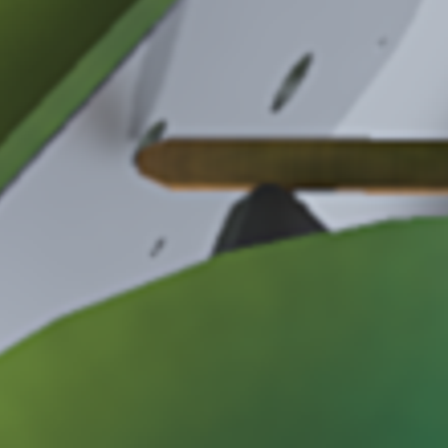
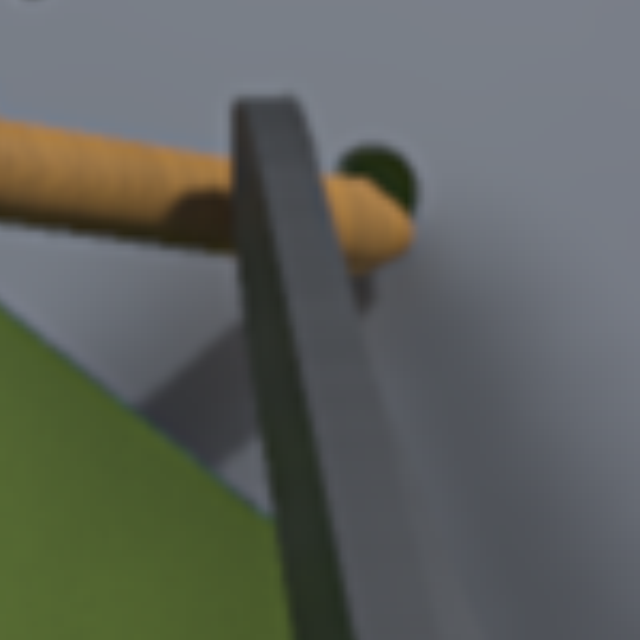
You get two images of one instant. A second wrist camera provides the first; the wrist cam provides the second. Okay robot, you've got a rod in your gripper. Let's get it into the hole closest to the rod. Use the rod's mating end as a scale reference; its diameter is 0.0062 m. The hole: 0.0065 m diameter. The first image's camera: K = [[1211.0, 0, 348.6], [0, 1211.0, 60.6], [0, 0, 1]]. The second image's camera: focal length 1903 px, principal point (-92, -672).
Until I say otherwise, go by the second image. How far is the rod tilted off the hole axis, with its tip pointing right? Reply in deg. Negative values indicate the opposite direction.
+32
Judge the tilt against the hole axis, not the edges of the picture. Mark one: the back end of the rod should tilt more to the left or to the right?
right
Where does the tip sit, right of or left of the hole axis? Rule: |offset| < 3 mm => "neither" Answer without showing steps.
neither
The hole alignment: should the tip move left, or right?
Left
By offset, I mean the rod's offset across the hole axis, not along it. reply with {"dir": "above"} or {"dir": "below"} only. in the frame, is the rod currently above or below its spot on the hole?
{"dir": "below"}
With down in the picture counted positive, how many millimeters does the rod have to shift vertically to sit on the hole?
-3 mm
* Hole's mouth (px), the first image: (149, 142)
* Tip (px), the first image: (141, 162)
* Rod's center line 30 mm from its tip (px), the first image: (400, 166)
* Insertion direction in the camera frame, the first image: [-0.83, -0.52, 0.20]
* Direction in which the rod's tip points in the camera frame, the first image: [-0.97, 0.01, 0.23]
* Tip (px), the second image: (396, 233)
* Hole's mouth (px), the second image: (374, 189)
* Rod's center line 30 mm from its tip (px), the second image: (55, 180)
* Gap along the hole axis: 1 mm
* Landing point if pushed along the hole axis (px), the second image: (401, 236)
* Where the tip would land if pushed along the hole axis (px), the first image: (131, 155)
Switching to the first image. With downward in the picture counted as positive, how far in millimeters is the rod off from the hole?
+2 mm
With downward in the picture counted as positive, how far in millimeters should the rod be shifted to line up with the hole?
-2 mm
